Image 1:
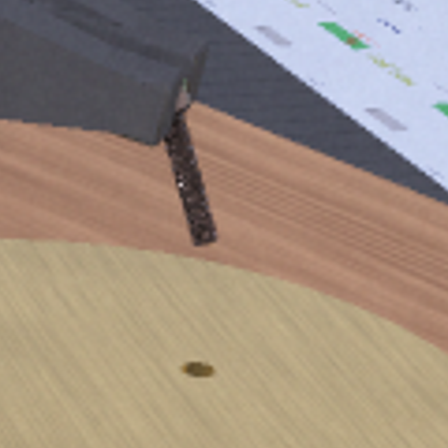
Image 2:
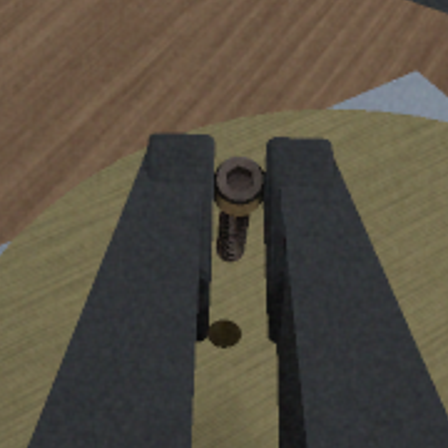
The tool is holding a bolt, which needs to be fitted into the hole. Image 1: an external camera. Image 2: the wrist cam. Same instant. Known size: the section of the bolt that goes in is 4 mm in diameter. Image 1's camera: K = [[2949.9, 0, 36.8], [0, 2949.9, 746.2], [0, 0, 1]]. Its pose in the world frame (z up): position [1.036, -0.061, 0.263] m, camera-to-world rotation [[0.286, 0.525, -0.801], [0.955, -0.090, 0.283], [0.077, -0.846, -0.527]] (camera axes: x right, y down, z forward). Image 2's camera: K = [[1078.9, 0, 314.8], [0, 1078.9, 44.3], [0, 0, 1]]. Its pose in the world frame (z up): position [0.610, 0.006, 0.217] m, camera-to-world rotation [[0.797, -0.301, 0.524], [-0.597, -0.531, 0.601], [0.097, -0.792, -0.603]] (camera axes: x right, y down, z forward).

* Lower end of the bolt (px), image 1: (206, 242)
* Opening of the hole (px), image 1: (198, 369)
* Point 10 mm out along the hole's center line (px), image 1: (205, 306)
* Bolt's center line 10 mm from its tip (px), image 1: (187, 175)
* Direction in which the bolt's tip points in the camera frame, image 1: [0.29, 0.86, 0.41]
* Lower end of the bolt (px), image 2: (230, 249)
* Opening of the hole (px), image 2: (224, 333)
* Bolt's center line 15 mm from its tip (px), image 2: (235, 207)
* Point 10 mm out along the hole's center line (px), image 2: (227, 289)
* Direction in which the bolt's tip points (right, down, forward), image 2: [-0.11, 0.51, 0.85]
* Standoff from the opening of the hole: 19.6 mm
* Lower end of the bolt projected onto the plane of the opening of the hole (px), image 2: (223, 339)
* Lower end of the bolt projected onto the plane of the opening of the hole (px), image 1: (191, 368)
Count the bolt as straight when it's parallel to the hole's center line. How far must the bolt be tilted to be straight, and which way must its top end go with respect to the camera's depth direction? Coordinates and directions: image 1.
4 degrees, top end toward the camera
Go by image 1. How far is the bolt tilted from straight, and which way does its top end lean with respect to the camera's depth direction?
4 degrees, top end away from the camera
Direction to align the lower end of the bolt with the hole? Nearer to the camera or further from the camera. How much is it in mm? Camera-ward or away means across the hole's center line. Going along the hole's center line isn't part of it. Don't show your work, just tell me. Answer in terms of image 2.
1.0 mm further
